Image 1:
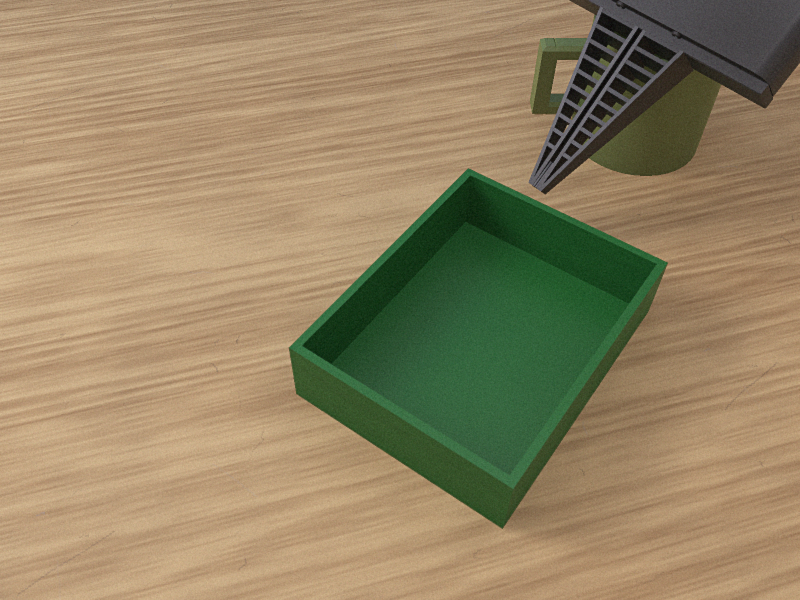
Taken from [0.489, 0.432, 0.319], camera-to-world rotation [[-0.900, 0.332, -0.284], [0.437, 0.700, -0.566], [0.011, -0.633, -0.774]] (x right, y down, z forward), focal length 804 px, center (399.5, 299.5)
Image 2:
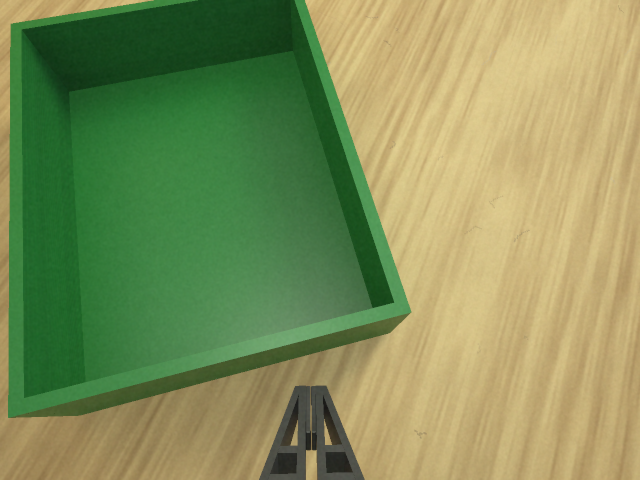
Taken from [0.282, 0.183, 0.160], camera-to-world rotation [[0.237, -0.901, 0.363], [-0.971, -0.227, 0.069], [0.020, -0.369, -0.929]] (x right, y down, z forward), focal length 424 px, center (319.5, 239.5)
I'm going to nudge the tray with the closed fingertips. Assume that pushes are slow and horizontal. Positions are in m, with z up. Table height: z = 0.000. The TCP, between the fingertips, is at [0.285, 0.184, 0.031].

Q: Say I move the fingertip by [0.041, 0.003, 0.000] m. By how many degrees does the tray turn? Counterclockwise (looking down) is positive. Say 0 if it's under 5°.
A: 13

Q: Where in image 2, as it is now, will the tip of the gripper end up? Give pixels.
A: [333, 259]

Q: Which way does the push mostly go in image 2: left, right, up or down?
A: up
